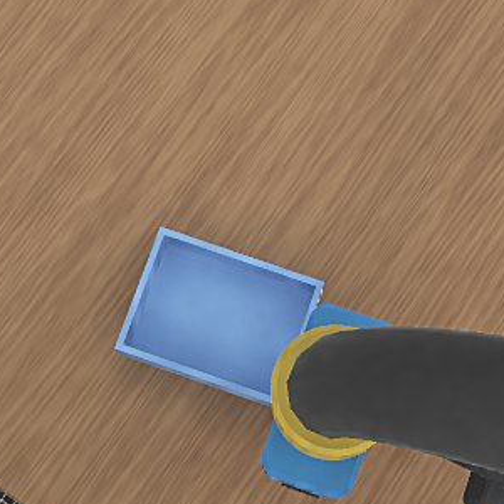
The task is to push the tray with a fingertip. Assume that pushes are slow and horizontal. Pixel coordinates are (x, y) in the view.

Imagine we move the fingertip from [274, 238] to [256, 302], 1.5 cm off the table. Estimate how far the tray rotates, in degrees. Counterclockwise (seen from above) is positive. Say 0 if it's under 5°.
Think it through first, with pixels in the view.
In the view, it goes mostly down.
The center of mass is at [221, 319].
The push's line passes right of the center of mass.
Pushing down, right of the center of mass, turns it clockwise.
Answer: -12
